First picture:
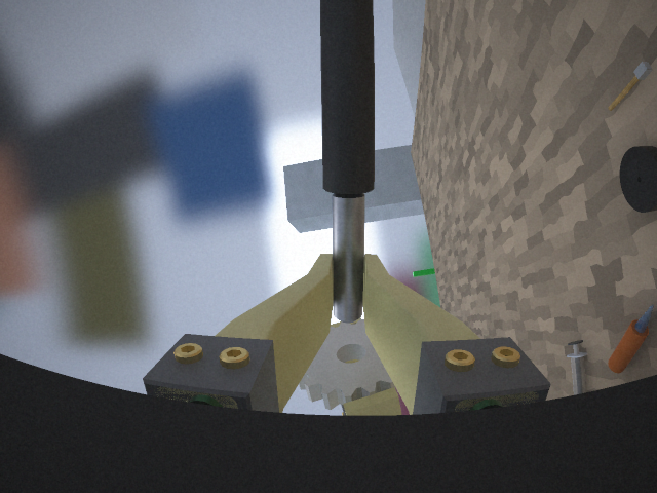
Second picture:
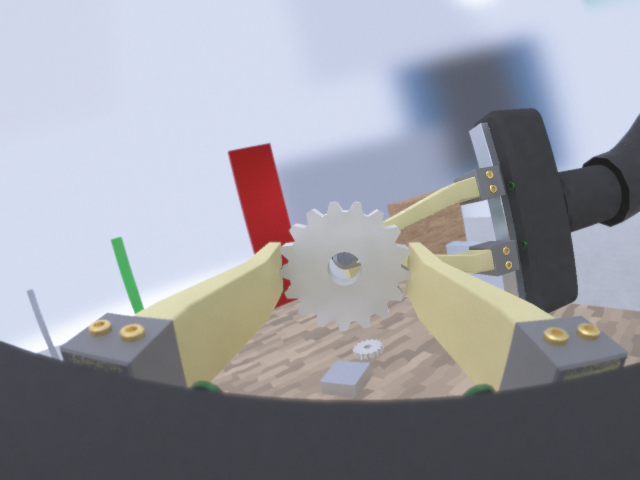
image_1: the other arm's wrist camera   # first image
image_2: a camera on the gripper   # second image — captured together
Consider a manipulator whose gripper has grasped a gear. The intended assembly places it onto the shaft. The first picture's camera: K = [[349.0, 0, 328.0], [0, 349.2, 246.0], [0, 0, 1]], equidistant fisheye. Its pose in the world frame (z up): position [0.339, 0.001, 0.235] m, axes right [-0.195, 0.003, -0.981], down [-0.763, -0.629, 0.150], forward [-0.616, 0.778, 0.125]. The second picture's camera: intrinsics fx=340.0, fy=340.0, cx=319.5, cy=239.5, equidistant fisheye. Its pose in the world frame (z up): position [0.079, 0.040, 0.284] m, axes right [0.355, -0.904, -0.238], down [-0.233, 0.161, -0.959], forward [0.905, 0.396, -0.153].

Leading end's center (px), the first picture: (351, 353)
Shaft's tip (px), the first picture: (347, 317)
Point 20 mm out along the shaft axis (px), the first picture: (347, 355)
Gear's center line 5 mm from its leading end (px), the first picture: (352, 361)
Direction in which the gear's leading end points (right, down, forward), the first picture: [-0.14, -0.91, -0.38]
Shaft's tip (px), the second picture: (345, 257)
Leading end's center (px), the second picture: (345, 263)
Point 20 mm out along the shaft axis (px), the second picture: (345, 259)
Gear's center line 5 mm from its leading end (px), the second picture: (344, 266)
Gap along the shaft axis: 18.9 mm
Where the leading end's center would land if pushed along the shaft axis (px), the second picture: (345, 260)
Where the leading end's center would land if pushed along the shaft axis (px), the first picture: (351, 317)
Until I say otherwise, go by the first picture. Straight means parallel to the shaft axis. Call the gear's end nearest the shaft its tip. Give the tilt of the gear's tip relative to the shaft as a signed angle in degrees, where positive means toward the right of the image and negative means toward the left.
-7°
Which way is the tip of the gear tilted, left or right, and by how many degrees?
Left, 7 degrees
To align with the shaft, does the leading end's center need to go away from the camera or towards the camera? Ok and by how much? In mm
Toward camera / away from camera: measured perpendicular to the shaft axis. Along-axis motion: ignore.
Towards, 0.5 mm
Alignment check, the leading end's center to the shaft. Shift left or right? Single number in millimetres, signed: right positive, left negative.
-1.7
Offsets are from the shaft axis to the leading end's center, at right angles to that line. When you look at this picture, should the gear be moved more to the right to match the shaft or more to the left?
left
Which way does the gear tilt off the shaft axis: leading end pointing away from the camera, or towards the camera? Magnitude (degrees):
Towards, 3°
